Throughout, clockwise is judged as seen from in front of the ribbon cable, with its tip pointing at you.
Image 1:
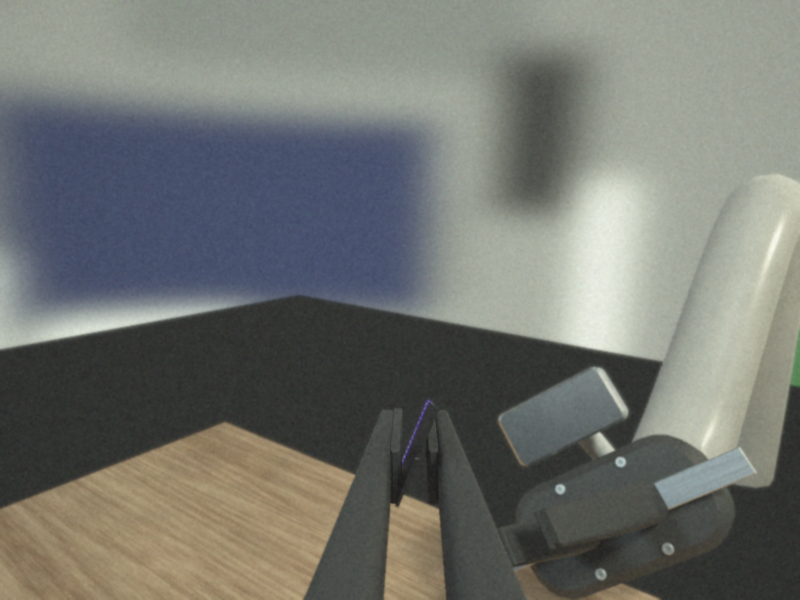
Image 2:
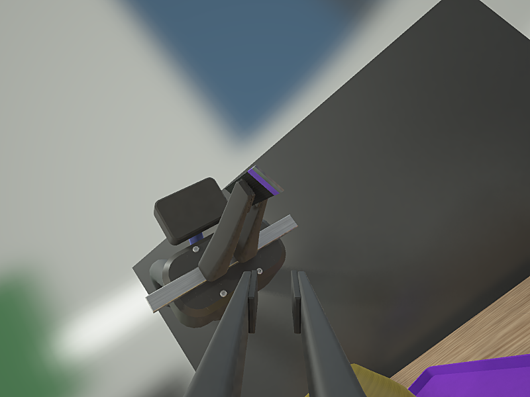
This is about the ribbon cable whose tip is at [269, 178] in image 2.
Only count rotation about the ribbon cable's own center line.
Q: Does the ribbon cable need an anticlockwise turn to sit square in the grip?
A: no
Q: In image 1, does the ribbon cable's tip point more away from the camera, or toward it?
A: away
